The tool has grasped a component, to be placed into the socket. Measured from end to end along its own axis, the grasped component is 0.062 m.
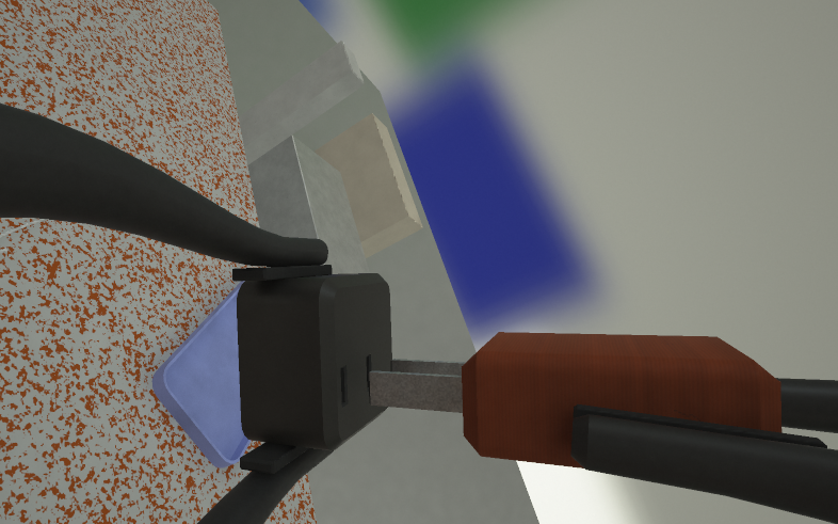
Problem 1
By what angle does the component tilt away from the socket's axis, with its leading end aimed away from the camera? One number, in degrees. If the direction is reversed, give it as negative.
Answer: 0
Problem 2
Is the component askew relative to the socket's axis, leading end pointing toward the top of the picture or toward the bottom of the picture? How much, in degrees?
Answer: 0 degrees
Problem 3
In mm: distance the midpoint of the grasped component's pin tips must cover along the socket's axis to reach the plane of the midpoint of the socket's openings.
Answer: 4.3 mm
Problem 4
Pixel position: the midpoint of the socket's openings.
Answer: (357, 379)
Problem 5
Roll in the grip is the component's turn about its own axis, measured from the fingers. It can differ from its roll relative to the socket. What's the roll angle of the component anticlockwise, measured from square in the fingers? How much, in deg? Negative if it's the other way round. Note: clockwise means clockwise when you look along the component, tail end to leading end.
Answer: 0
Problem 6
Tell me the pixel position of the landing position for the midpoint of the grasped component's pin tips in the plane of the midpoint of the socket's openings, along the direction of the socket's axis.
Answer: (361, 379)
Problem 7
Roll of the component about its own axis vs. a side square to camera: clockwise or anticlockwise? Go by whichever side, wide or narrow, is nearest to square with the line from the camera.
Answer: Anticlockwise
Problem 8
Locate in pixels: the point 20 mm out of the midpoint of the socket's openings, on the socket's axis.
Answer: (456, 385)
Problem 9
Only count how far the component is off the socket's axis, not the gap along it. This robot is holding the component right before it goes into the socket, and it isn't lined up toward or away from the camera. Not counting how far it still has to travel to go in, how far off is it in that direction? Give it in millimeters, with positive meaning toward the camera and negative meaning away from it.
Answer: -2.2 mm
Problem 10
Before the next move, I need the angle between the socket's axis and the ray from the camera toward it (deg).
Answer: 67
